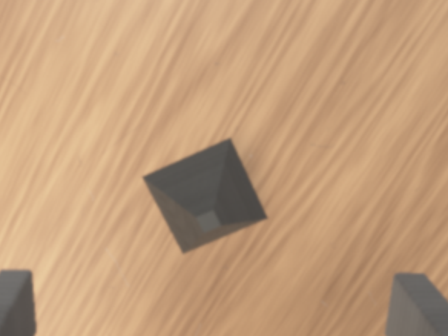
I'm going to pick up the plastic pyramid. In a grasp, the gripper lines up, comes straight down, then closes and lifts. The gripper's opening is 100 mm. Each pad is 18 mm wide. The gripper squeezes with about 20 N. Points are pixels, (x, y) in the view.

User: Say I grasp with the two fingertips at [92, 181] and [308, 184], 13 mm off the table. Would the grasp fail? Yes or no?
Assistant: Yes
